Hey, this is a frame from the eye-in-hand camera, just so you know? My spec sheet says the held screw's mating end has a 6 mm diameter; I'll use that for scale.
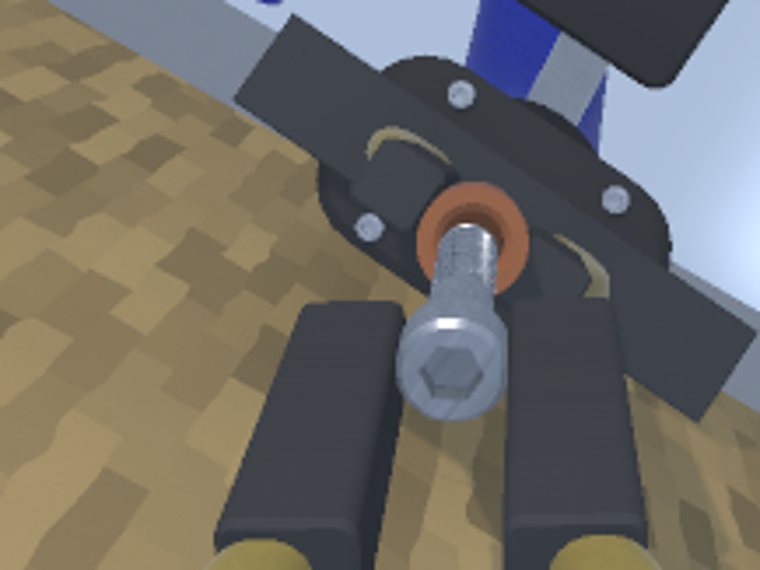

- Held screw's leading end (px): [468, 250]
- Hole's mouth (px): [472, 242]
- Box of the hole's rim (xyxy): [441, 211, 503, 274]
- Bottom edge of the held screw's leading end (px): [468, 277]
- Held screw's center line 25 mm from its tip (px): [451, 373]
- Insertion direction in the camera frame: [-0.02, 0.07, 1.00]
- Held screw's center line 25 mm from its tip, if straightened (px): [464, 278]
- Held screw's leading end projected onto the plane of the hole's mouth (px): [469, 241]
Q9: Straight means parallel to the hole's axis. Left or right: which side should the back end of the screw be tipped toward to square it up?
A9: Right
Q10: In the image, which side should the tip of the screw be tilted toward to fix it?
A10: Left
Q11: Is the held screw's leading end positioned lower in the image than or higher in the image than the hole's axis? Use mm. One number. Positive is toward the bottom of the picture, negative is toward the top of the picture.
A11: -0.2
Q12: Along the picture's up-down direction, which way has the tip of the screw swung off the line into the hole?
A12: Upward
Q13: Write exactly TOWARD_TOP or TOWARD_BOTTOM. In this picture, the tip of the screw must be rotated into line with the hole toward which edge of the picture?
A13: TOWARD_BOTTOM
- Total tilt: 18 deg
